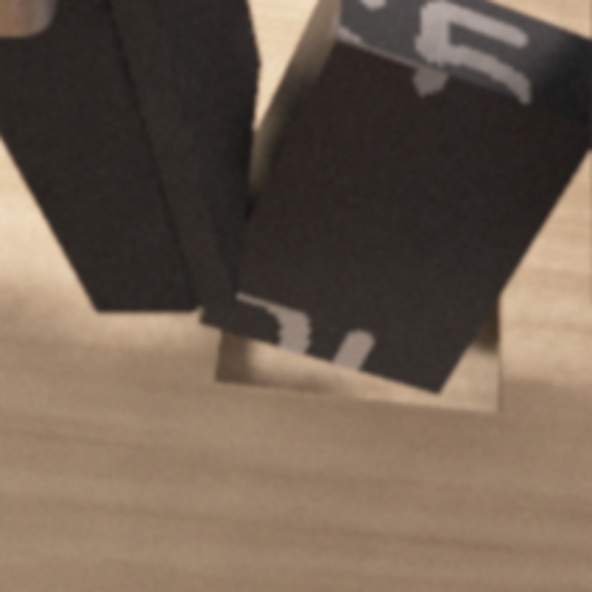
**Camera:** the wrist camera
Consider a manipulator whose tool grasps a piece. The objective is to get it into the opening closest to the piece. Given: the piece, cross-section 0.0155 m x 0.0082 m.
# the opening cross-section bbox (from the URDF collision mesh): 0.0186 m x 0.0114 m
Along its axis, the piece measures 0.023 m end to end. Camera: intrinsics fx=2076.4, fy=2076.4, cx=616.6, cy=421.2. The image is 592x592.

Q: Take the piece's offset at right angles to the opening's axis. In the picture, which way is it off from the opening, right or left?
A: left
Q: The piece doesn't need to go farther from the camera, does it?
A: Yes, it does.
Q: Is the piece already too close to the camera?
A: Yes
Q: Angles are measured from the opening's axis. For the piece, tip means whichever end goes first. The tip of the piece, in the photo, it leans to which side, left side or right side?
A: left
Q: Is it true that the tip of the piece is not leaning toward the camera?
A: No
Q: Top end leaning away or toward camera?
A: away
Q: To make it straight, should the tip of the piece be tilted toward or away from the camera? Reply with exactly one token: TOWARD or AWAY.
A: AWAY
